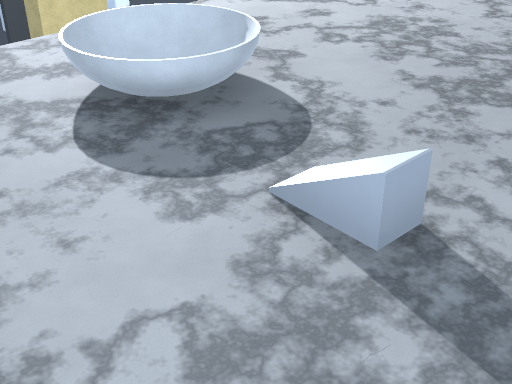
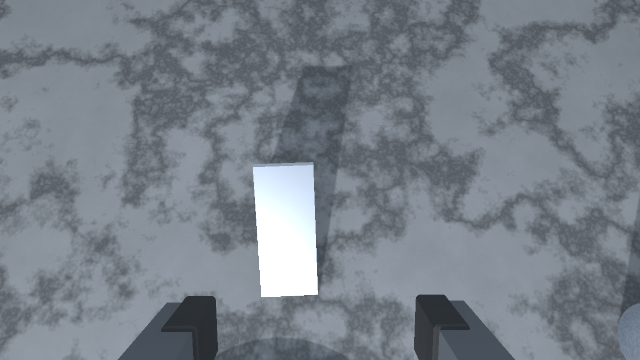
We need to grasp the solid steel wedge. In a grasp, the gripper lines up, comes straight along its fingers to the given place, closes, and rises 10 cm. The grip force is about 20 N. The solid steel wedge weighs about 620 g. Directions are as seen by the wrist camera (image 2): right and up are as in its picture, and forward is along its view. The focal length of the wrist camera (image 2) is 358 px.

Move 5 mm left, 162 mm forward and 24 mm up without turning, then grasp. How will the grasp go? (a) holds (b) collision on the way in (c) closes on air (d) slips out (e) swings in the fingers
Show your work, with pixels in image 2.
Open fingertips: [272, 207] and [352, 207]
Their height above the table: -5 mm
Way in: a finger hits the solid steel wedge at [255, 205].
Answer: b

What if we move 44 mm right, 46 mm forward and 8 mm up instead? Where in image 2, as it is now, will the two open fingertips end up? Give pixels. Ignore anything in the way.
[346, 263] and [485, 262]
